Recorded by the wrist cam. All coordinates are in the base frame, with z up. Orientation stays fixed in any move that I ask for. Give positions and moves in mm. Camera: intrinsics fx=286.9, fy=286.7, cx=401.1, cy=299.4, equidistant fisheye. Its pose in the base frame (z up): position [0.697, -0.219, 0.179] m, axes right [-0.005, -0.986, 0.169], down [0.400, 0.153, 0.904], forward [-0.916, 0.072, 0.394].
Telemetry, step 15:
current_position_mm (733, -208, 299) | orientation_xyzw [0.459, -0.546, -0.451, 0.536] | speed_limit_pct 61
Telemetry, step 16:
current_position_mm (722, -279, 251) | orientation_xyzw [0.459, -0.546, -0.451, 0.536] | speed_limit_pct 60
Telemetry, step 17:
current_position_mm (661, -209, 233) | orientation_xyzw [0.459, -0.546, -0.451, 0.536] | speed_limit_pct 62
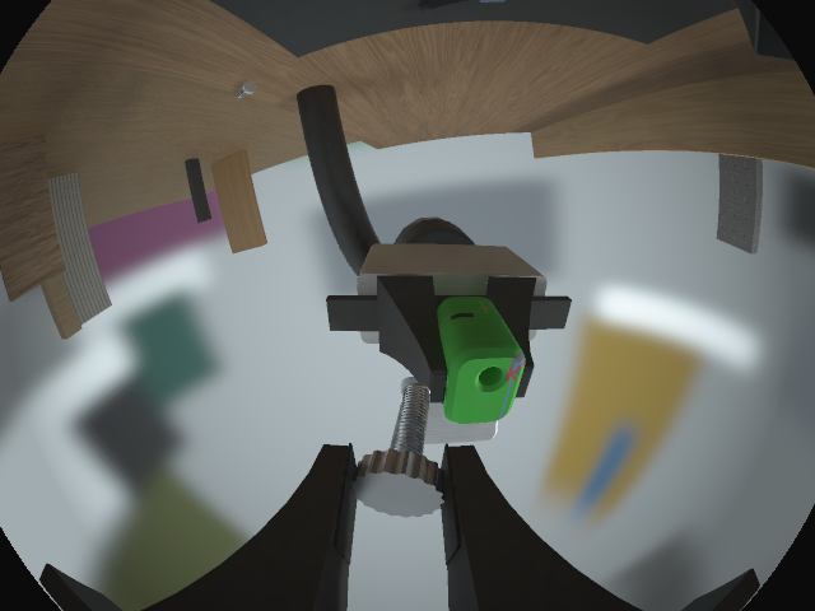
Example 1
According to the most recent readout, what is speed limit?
62%

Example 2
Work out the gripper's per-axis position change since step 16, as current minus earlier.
(-61, 70, -18)

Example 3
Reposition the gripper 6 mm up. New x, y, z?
(661, -209, 239)

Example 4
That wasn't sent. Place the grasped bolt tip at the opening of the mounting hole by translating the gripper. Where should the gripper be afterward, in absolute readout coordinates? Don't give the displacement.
(654, -233, 239)
